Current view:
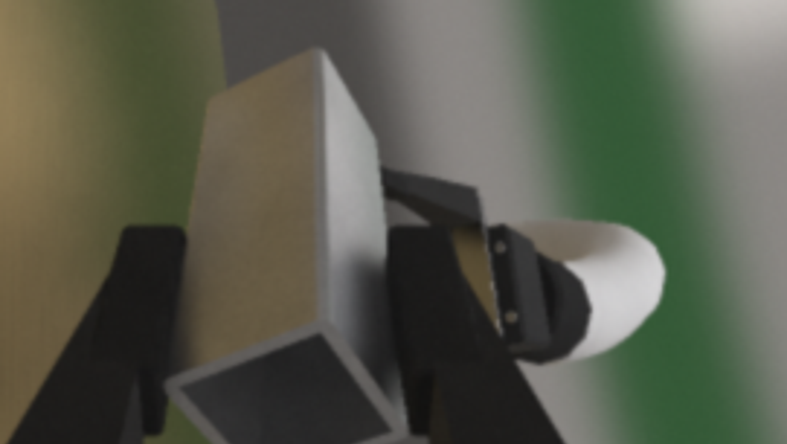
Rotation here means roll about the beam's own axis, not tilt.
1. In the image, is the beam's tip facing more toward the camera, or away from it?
Away
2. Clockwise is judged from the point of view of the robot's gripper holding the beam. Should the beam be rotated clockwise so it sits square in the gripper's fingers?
Yes
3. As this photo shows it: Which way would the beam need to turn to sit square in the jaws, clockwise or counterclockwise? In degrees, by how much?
Clockwise, 29.0°
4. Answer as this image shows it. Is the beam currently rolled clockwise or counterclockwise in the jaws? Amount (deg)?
Counterclockwise, 29.0°
